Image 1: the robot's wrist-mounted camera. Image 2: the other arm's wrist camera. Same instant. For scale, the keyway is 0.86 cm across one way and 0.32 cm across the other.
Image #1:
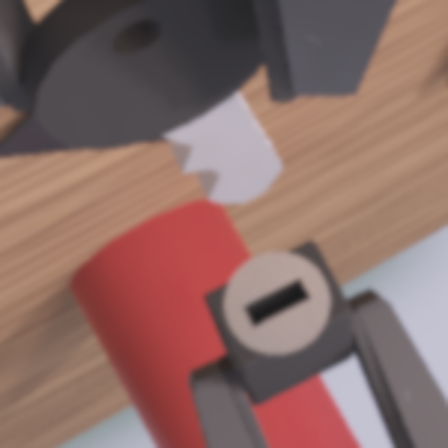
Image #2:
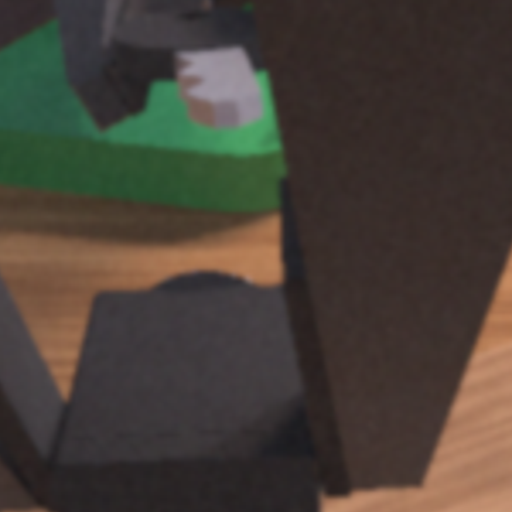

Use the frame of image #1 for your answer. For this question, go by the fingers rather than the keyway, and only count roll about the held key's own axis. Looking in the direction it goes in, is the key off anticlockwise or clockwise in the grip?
anticlockwise

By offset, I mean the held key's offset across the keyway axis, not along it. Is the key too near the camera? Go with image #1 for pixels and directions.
Yes

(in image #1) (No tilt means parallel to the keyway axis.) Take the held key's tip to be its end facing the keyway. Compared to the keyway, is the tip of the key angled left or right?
Right.

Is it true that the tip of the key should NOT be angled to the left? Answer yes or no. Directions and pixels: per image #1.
no

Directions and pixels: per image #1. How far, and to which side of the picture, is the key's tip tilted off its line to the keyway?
9° to the right
